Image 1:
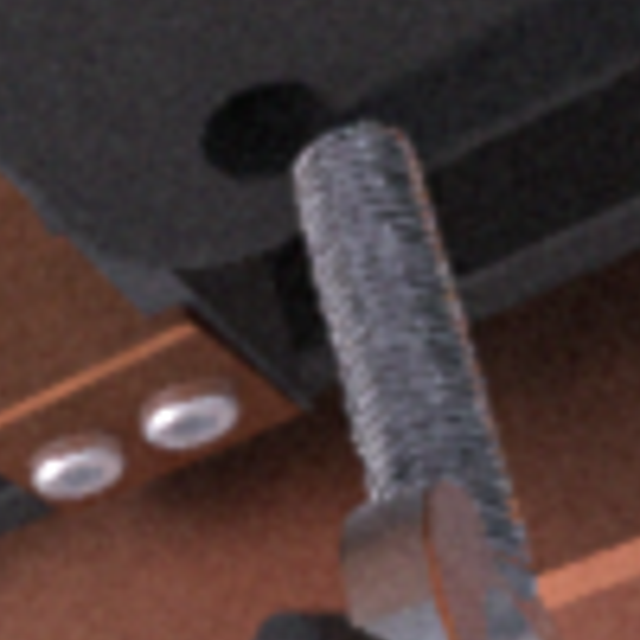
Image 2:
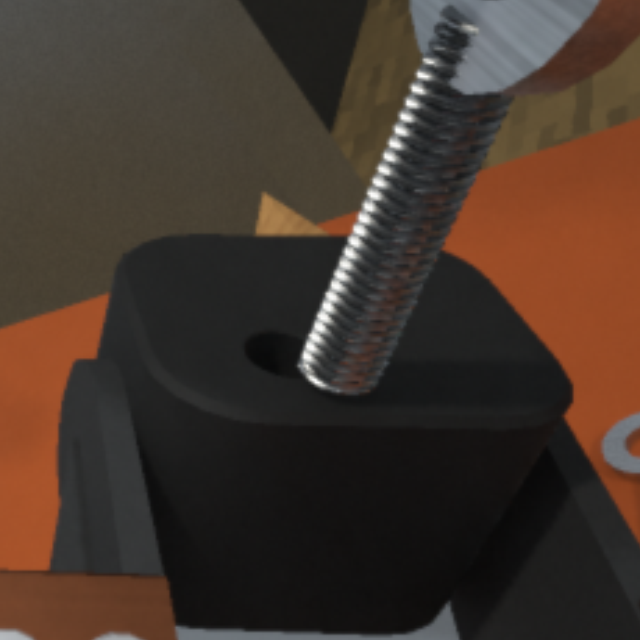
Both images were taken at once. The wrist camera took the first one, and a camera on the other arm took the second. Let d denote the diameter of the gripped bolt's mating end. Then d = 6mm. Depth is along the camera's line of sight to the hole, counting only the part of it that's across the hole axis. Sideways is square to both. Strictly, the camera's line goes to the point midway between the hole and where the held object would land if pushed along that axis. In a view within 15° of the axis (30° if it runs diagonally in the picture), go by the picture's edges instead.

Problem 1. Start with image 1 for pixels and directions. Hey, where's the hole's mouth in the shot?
(268, 131)
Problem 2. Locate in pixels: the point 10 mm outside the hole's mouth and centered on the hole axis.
(298, 270)
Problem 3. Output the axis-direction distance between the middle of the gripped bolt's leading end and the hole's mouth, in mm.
1
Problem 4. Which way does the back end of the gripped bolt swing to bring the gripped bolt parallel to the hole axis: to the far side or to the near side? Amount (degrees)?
0 degrees
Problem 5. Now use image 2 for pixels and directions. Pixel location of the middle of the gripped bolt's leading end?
(336, 373)
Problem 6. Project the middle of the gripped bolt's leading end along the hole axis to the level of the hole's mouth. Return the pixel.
(332, 382)
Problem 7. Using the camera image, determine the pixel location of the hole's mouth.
(285, 353)
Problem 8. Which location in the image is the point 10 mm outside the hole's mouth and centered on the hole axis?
(324, 250)
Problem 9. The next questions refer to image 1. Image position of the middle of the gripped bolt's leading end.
(352, 165)
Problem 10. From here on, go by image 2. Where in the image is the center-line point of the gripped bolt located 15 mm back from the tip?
(410, 206)
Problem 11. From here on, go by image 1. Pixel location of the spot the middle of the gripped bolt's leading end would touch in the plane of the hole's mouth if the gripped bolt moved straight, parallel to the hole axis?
(349, 152)
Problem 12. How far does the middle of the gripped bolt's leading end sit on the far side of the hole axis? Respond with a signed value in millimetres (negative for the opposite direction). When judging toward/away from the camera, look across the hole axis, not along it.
3
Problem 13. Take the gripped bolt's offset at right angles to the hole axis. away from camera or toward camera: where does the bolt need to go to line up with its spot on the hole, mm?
toward camera, 3 mm
